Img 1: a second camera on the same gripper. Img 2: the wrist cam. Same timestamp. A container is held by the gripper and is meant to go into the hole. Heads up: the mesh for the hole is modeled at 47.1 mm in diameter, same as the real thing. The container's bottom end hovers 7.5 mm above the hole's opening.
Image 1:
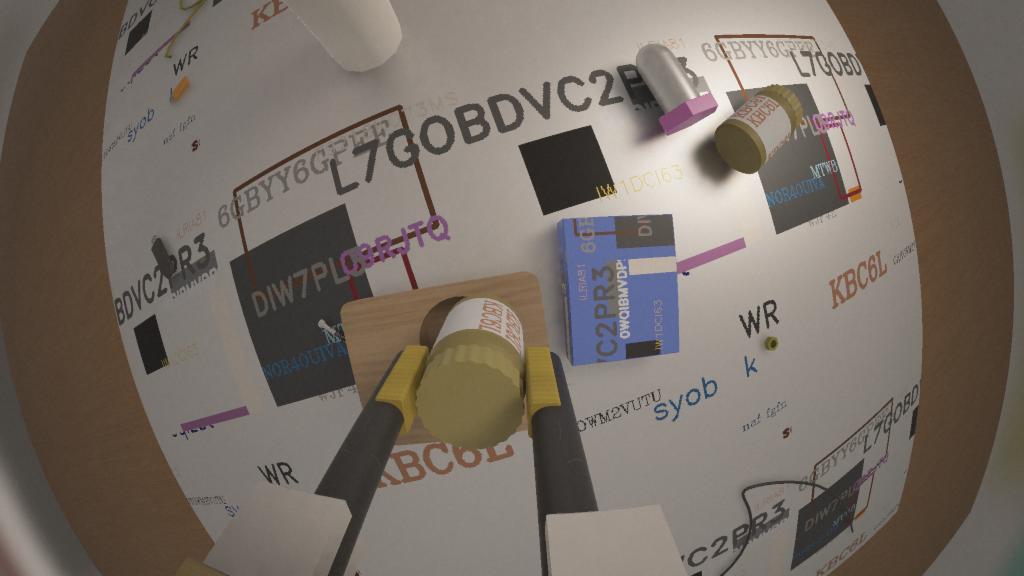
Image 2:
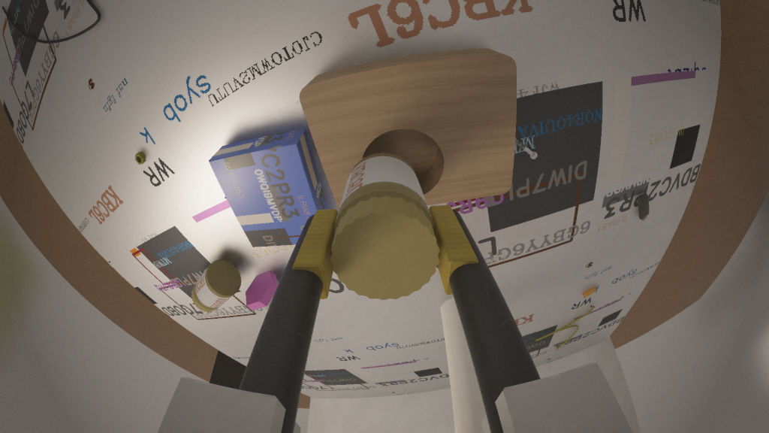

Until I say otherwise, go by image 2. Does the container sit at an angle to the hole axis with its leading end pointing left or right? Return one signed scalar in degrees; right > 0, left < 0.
-2

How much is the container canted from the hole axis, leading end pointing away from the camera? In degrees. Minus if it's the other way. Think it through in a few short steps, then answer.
Leading end at [382, 185]
50 mm back along its center line: [384, 232]
If it were straight, that would be at [383, 253]
The difference has a component of 19.2 px closer to the camera
At about 1.71 px/mm, that's 19.2 / 1.71 = 11.2 mm
Its back end leans asin(11.2 / 50) = 13° that way, so its leading end points farther from the camera
Answer: 13

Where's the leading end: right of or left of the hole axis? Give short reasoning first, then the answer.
Leading end at [382, 185], hole at [403, 167]
Gap along the axis ≈ 7.5 mm
Pushed straight in, it lands at [382, 178]
Its miss has a component of 21.1 px left
Scale that way ≈ 1.75 px/mm
Offset = 21.1 / 1.75 = 12.1 mm
Answer: left

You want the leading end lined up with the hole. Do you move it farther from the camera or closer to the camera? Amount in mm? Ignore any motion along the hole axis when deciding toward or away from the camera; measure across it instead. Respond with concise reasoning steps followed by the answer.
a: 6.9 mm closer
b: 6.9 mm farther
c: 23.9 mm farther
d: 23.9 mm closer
Image 2: leading end at [382, 185], hole at [403, 167]
Image 1: leading end at [483, 329], hole at [462, 340]
Let g be the gap along the axis, d the offset away from image 2's camera, and s the offset to the right in image 2
s ≈ -12.0 mm
In image 2 it looks 8.9 mm out along the axis: 0.51 g + 0.86 d + 0.07 s = 8.9
In image 1 it looks -10.2 mm out along the axis: 0.23 g - 0.81 d + 0.53 s = -10.2
Solving: g = 7.5 mm, d = 6.9 mm
Answer: a
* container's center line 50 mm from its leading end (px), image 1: [474, 380]
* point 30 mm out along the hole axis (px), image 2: [406, 199]
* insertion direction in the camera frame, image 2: [-0.01, -0.65, 0.76]
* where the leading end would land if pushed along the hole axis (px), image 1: [484, 327]
